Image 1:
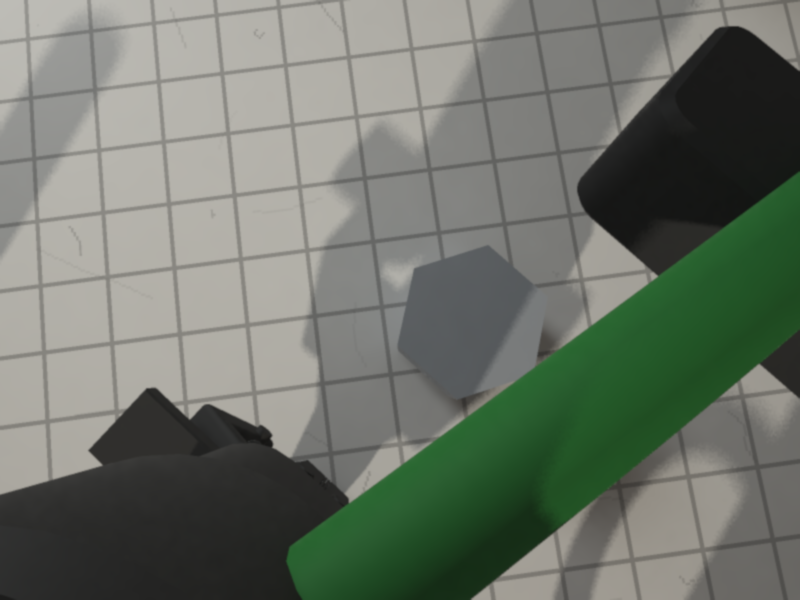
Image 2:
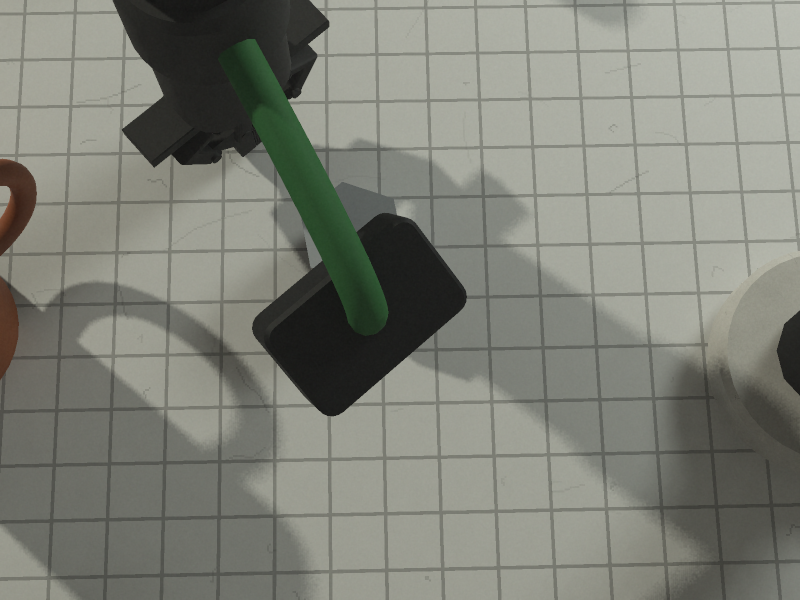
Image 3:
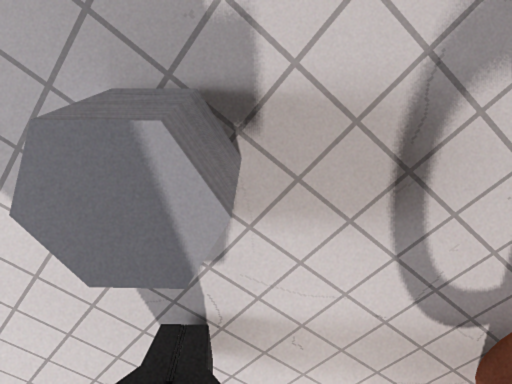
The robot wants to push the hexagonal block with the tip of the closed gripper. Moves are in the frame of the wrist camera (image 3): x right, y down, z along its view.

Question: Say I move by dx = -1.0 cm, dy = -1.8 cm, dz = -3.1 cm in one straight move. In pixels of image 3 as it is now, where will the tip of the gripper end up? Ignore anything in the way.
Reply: (127, 333)

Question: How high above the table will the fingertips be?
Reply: 2.5 cm

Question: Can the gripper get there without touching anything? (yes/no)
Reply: yes
